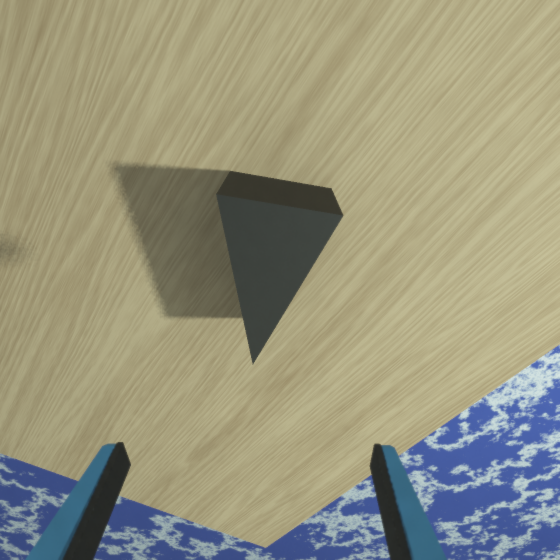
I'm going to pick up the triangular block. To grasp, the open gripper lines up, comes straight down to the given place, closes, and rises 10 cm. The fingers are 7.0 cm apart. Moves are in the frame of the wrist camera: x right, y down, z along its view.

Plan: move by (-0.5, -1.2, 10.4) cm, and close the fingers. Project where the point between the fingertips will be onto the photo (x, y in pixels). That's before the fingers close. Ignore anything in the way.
(256, 345)

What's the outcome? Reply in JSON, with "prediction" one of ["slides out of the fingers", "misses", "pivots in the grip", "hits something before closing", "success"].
{"prediction": "success"}

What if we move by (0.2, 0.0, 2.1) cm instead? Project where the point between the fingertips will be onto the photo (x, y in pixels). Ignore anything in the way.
(261, 423)

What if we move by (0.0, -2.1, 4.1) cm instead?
(258, 350)
